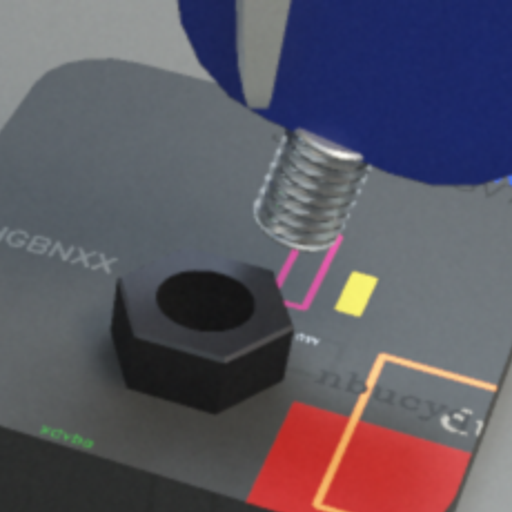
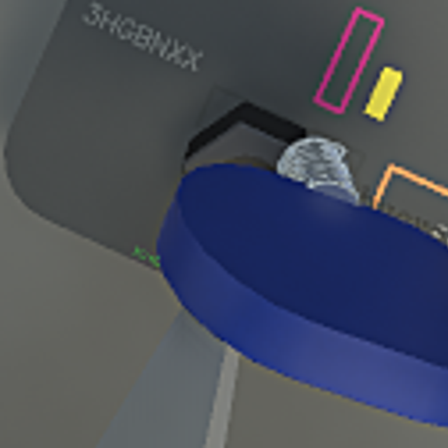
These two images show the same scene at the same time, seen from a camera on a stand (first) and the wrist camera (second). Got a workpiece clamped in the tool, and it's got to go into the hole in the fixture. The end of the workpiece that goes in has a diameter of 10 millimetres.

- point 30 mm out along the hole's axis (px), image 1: [248, 54]
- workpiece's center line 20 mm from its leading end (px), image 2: [333, 251]
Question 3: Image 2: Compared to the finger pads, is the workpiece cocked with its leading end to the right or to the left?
left
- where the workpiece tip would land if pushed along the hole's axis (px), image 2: [313, 152]
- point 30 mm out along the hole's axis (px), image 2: [217, 322]
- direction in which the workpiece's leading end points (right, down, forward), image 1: [-0.22, 0.65, 0.73]
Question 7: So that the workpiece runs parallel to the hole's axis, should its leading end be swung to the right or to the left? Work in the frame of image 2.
right
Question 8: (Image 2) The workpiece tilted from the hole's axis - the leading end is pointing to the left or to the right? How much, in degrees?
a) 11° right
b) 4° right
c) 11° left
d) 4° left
c
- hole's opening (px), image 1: [205, 300]
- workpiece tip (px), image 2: [311, 171]
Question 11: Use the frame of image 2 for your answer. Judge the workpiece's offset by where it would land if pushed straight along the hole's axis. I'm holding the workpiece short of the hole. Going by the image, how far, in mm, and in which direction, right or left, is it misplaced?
8.4 mm, right
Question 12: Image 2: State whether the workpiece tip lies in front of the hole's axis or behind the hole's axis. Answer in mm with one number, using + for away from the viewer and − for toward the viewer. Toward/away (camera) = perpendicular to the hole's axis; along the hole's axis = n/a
-7.5
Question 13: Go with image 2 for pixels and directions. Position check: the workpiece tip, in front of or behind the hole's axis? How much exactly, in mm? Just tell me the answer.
7.5 mm in front
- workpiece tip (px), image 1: [294, 225]
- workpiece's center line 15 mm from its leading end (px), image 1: [346, 108]
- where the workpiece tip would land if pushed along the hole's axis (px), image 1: [285, 268]
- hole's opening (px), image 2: [246, 192]
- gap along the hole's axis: 5.6 mm
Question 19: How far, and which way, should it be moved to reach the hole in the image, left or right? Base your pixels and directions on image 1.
7.9 mm left
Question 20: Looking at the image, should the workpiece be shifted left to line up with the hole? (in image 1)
Yes
